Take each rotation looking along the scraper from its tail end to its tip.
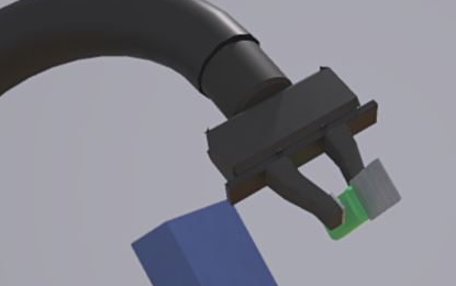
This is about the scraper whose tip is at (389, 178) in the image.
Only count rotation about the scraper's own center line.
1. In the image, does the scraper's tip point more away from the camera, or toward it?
toward
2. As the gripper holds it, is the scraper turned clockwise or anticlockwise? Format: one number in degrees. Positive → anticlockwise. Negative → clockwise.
+3
